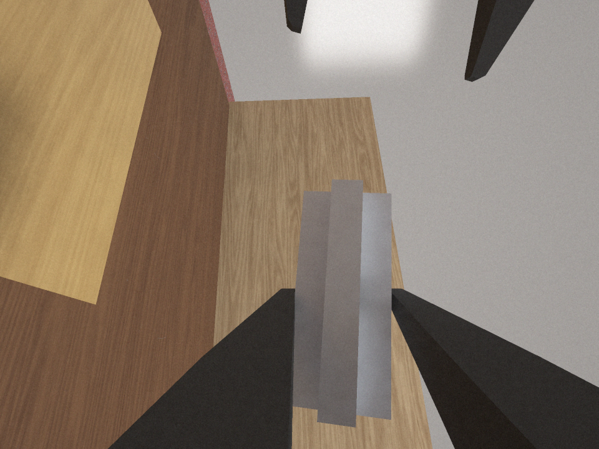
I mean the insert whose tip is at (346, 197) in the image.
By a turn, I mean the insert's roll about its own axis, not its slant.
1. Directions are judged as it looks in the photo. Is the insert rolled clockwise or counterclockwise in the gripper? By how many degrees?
7 deg counterclockwise
